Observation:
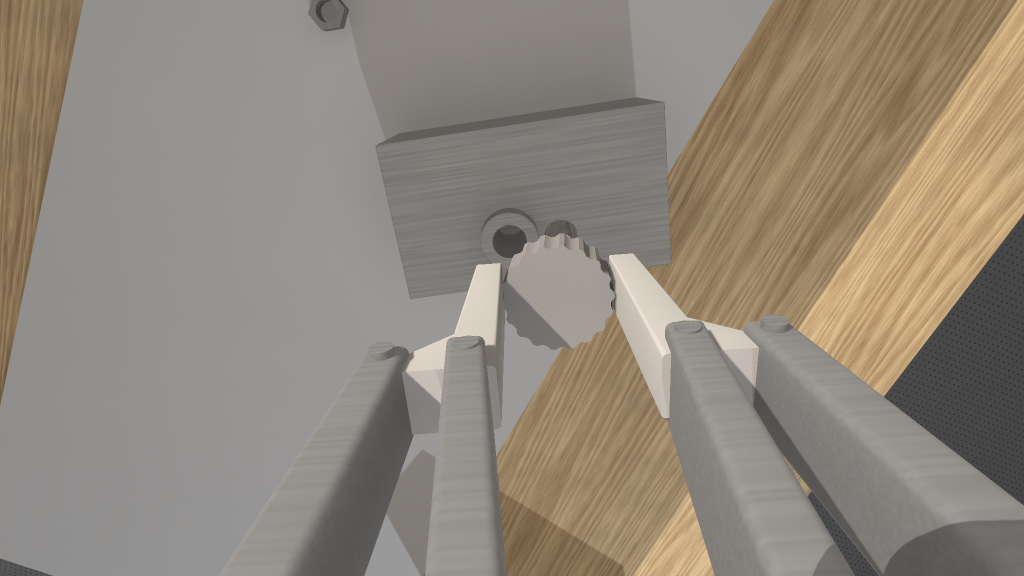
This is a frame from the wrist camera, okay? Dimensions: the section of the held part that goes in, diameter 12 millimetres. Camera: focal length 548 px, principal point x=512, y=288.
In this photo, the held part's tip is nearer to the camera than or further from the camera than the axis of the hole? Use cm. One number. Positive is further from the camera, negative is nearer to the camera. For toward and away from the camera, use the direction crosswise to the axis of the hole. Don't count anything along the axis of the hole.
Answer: -0.2

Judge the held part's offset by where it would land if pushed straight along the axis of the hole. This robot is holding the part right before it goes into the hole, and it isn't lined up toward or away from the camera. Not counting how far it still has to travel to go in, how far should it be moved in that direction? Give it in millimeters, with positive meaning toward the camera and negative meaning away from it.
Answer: -2 mm
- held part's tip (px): x=561, y=235
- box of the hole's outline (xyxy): [492, 225, 526, 258]
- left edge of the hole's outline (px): x=492, y=244
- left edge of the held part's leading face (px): x=544, y=237
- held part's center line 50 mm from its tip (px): x=557, y=290
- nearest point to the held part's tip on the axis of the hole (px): x=509, y=248
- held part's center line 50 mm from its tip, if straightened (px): x=577, y=287
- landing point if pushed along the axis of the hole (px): x=559, y=228
